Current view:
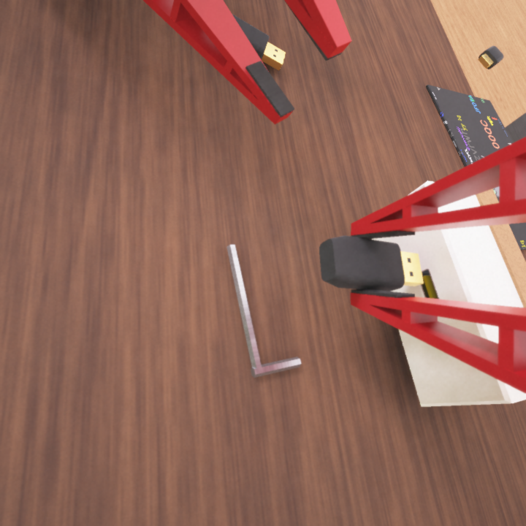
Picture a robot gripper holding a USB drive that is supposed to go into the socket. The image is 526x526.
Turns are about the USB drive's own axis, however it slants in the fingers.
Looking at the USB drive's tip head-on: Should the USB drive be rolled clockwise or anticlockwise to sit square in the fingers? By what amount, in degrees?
16° anticlockwise

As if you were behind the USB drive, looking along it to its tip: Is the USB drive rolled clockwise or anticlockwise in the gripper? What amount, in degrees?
16° anticlockwise

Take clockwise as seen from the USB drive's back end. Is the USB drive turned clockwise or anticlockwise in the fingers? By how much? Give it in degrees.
16° anticlockwise

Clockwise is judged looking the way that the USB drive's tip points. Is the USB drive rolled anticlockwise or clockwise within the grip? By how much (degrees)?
16° anticlockwise
